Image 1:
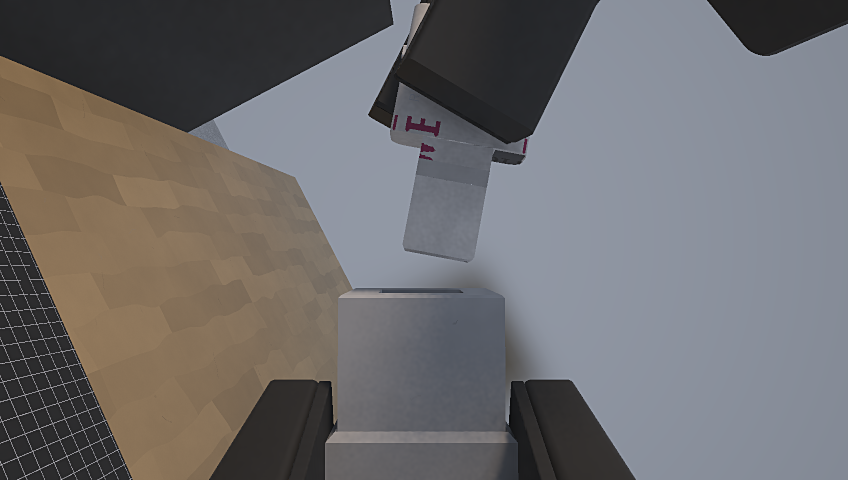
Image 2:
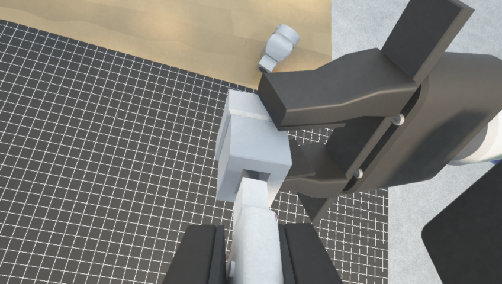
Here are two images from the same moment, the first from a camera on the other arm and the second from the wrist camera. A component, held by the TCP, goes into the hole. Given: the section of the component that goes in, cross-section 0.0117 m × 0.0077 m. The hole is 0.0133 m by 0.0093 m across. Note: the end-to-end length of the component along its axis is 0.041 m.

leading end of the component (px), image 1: (436, 255)
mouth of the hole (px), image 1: (421, 291)
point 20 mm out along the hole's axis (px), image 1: (421, 170)
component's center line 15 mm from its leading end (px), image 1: (453, 168)
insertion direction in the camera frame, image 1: [0.00, 1.00, -0.03]
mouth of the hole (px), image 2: (251, 183)
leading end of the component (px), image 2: (249, 192)
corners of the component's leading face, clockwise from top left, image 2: (243, 176), (265, 181), (256, 206), (234, 202)
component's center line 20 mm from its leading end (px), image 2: (250, 242)
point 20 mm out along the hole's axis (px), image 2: (253, 237)
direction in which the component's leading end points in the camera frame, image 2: [0.00, -0.54, 0.84]
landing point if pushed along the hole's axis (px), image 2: (249, 178)
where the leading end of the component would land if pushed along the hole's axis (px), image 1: (437, 290)
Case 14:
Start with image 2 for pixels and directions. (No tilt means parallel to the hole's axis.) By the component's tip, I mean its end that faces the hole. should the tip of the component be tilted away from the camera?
no
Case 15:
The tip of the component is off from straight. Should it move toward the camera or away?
toward
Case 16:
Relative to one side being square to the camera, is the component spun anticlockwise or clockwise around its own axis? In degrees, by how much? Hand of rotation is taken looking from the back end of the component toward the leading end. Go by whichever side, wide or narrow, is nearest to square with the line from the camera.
16° clockwise
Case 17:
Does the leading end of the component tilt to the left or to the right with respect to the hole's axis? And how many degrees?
0°
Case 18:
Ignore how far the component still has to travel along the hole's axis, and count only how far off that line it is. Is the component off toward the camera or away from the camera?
toward the camera
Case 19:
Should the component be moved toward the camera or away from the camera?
away from the camera
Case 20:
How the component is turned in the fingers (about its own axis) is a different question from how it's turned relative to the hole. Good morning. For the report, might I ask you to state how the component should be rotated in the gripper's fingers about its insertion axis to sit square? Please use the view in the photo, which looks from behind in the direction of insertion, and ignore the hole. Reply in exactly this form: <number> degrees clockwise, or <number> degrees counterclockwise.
16 degrees counterclockwise
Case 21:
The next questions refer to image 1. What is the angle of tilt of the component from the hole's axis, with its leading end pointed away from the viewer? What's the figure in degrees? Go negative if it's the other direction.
-3
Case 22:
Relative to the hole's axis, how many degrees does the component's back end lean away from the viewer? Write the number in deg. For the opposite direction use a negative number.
3
